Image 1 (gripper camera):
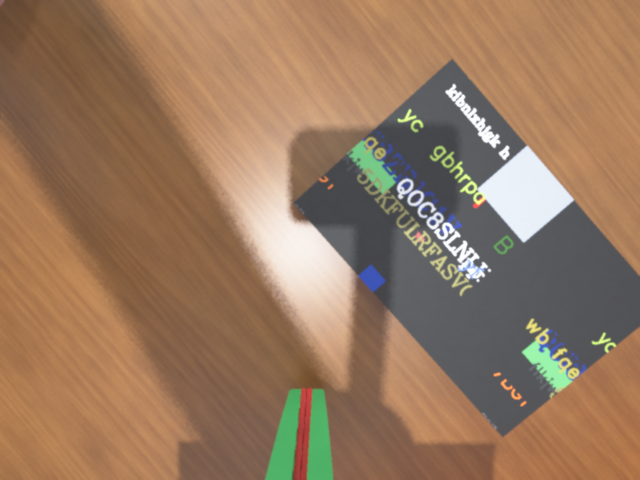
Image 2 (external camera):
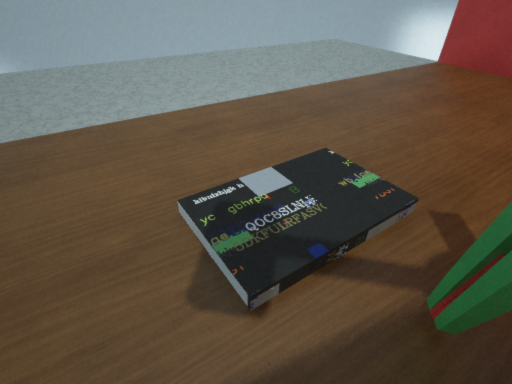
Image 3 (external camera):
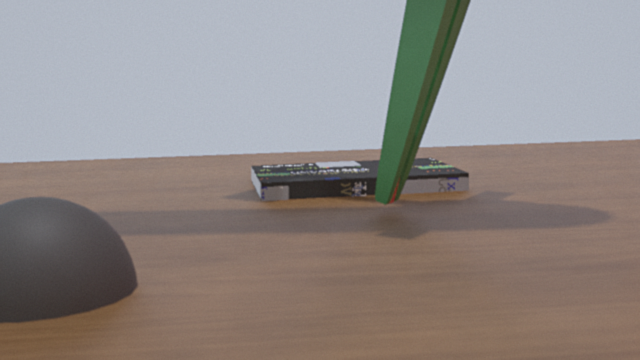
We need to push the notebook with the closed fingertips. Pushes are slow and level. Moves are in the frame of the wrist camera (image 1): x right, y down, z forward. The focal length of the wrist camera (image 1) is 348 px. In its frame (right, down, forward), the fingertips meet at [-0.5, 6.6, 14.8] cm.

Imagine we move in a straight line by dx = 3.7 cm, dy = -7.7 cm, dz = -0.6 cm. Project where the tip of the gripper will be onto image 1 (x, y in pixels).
[396, 211]

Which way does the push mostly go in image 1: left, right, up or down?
up

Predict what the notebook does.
It slides, and turns clockwise by about 25° (seen from above).

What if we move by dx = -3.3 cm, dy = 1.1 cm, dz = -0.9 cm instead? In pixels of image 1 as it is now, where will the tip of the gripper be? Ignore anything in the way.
[224, 432]
